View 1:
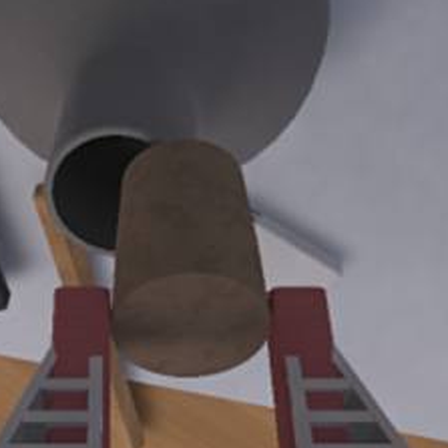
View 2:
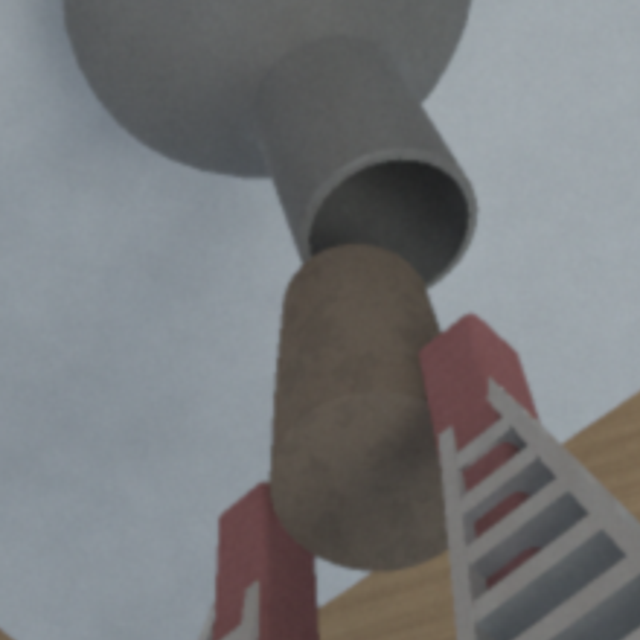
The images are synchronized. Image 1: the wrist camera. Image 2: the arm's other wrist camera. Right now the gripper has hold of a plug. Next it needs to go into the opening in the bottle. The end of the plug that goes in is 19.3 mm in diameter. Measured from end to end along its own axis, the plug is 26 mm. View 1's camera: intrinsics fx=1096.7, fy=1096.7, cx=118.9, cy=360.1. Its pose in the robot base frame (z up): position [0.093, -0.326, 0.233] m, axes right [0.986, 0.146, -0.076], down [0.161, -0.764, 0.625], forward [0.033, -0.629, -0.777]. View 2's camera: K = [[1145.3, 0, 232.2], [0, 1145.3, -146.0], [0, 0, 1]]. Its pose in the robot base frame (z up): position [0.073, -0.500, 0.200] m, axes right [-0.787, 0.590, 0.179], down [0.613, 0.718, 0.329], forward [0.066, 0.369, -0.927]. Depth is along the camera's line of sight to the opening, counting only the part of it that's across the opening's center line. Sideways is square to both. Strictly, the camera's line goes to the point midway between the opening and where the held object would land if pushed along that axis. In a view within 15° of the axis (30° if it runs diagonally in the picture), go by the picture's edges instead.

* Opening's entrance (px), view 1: (118, 195)
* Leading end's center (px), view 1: (183, 186)
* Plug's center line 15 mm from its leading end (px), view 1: (187, 263)
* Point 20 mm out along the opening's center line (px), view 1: (106, 272)
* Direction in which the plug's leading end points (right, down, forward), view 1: [0.00, -0.78, 0.62]
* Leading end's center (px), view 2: (355, 309)
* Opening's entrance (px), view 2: (389, 230)
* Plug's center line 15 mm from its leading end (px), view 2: (366, 399)
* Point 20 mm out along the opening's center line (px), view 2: (450, 356)
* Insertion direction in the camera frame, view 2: [-0.18, -0.33, 0.93]
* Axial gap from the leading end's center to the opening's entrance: 2.1 mm
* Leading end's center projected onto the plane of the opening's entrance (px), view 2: (350, 297)
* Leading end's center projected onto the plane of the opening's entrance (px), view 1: (183, 179)

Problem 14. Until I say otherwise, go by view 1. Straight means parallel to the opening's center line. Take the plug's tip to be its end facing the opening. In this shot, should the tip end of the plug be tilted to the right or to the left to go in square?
It should be tilted to the right.

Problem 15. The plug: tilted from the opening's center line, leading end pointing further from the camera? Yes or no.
No

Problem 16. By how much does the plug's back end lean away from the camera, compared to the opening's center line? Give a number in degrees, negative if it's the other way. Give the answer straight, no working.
12

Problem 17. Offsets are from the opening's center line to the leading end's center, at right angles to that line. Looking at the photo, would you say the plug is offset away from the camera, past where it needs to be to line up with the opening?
No

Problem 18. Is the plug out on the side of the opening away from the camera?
No

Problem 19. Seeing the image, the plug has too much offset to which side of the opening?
The right

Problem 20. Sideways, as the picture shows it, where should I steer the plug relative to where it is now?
Further left

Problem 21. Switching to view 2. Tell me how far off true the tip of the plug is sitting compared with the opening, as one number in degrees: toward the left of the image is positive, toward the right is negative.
-9°

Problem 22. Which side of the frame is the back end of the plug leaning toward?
Left

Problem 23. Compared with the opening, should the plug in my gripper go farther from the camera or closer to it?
It should go closer to the camera.

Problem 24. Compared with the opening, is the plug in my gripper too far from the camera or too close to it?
It's too far from the camera.
